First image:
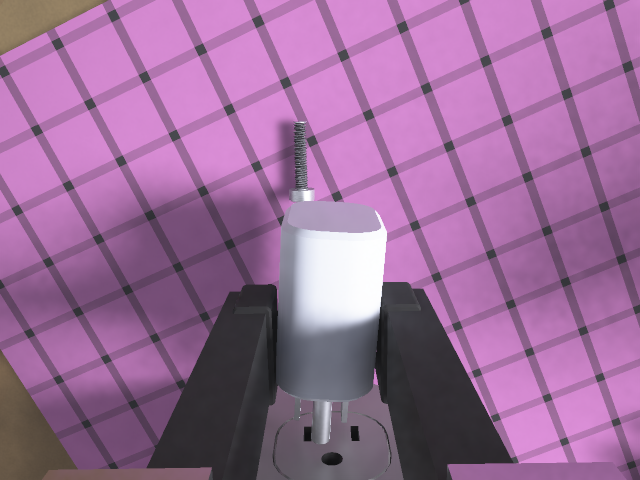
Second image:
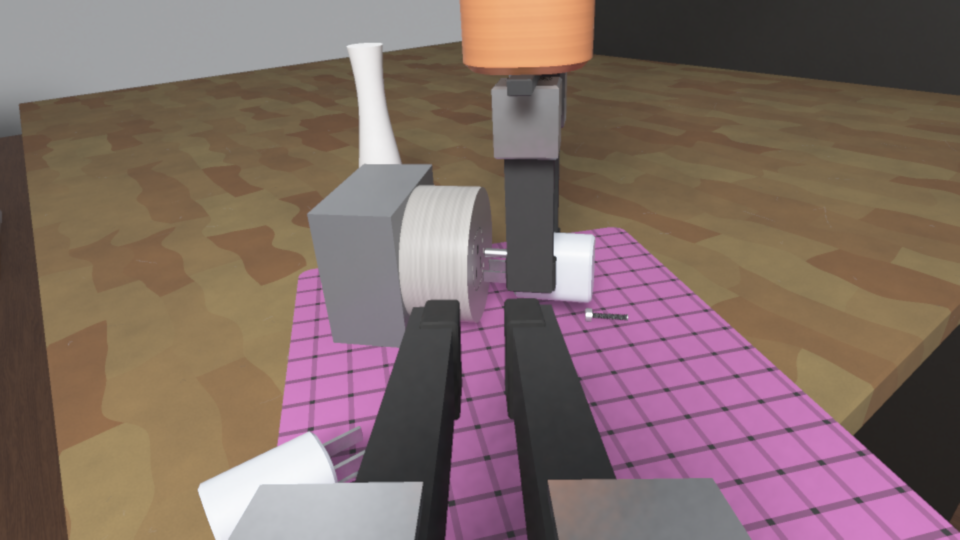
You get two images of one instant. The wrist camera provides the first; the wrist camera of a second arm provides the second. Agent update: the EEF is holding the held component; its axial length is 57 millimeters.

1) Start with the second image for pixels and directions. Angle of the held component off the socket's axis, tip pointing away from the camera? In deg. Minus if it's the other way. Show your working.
If it were straight, the held component would be seen about 80° from end-on
It's seen about 76° from end-on
Its back end leans 80 - 76 = 4° toward the camera, so its tip points away from the camera
Answer: +4
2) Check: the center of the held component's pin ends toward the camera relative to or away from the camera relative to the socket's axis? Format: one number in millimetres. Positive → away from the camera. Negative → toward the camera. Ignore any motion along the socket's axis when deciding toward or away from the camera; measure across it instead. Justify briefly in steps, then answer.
The second image: tip at (485, 261), socket at (478, 259)
The first image: tip at (320, 426), socket at (331, 444)
Let g be the gap along the axis, d the offset away from the second image's camera, and s the offset downward in the second image
s ≈ 1.3 mm
In the second image it looks 4.1 mm out along the axis: 0.98 g + 0.18 d = 4.1
In the first image it looks -2.9 mm across the axis (right is positive): -0.88 d + 0.47 s = -2.9
Solving: g = 3.5 mm, d = 4.0 mm
Answer: +4.0
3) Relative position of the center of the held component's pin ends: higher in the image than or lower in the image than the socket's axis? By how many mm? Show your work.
Tip at (485, 261), socket at (478, 259)
Gap along the axis ≈ 3.5 mm
Pushed straight in, it lands at (479, 261)
Its miss has a component of 2.4 px down in the image
Scale that way ≈ 1.84 px/mm
Offset = 2.4 / 1.84 = 1.3 mm
Answer: Lower, 1.3 mm
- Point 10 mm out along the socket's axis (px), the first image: (331, 410)
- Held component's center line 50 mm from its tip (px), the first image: (331, 245)
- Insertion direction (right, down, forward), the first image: [0.02, 0.97, 0.25]
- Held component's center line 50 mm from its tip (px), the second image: (578, 268)
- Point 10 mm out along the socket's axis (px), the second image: (496, 260)
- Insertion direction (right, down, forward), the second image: [-0.98, -0.05, 0.19]
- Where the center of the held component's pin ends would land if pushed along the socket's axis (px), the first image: (320, 438)
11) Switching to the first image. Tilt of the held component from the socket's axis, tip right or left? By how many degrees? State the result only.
Left, 4°
